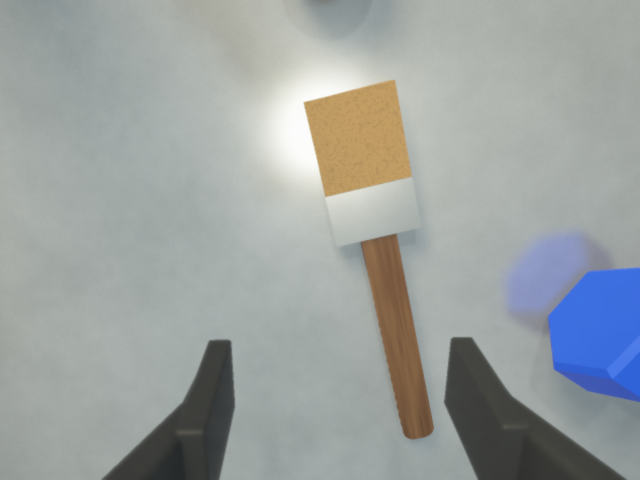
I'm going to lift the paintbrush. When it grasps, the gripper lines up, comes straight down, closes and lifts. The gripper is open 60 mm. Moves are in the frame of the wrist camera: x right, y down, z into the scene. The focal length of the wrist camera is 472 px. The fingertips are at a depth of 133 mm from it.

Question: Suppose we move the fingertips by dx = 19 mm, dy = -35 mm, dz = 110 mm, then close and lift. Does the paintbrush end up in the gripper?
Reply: Yes.

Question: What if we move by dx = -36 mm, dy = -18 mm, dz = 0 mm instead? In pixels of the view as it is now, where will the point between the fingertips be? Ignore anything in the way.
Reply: [214, 307]

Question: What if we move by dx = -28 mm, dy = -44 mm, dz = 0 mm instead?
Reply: [239, 216]

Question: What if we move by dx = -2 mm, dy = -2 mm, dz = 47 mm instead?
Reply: [330, 332]

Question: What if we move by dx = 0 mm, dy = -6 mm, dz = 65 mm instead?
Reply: [334, 315]
